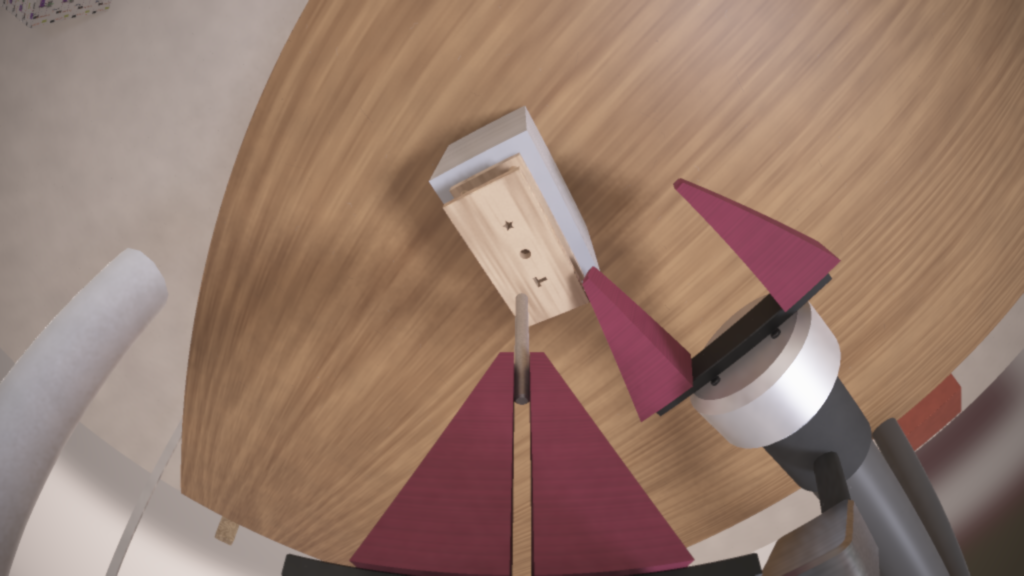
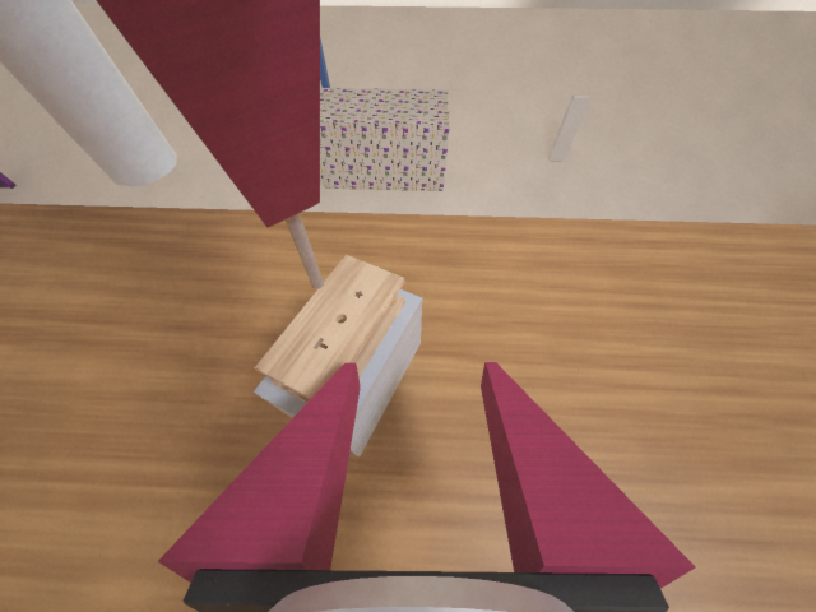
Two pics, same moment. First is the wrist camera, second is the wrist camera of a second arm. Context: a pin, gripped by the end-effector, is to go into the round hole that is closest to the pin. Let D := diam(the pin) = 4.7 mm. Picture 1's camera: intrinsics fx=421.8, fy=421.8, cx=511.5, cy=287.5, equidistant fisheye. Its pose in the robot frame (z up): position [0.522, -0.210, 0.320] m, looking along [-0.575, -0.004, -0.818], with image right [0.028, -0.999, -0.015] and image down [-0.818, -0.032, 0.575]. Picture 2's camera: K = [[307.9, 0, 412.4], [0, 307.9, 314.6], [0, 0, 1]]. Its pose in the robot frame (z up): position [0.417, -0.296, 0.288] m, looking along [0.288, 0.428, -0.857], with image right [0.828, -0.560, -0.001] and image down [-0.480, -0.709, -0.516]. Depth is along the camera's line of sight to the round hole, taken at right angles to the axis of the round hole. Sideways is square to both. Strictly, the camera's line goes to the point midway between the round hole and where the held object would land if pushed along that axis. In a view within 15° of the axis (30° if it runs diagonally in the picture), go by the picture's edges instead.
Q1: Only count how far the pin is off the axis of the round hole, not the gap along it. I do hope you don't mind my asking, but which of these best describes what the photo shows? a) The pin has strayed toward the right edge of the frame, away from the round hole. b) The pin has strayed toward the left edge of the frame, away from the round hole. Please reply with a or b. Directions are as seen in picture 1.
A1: b
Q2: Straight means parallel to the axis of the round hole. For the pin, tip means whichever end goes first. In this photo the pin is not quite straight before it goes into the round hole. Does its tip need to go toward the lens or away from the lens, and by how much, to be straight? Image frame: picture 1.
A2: Toward the lens, 1.9°
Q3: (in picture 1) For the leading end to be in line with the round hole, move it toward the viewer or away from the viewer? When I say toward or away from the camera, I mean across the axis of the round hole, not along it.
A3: Toward
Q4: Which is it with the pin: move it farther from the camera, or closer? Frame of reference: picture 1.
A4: Move it closer to the camera, 3.2 mm.
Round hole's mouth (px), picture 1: (525, 254)
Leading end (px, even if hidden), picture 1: (521, 297)
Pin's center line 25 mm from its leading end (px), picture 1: (521, 339)
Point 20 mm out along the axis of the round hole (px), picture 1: (525, 280)
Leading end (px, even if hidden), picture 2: (318, 285)
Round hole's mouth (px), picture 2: (341, 318)
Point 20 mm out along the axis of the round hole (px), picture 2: (331, 294)
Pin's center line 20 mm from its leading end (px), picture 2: (304, 249)
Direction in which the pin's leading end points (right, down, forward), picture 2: [-0.03, 0.53, 0.85]
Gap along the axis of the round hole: 27.0 mm
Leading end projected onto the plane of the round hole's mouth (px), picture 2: (333, 319)
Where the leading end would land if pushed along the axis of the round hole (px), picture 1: (521, 260)
